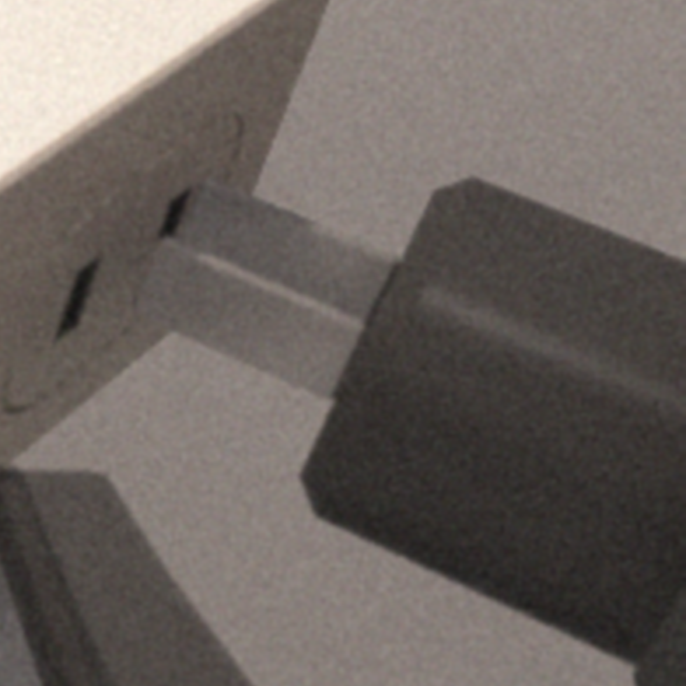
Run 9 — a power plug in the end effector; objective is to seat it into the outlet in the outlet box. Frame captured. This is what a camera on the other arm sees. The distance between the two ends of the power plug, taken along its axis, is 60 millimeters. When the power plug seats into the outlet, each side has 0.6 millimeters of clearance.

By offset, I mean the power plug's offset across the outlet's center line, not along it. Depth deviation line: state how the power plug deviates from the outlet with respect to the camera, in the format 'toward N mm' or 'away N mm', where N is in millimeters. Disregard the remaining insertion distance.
toward 5.8 mm
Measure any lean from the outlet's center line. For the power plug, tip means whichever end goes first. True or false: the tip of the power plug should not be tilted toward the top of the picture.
False
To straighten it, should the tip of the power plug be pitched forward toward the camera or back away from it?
The tip should be pitched back away from the camera.
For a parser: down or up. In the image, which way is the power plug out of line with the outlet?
up
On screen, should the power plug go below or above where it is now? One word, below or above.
below
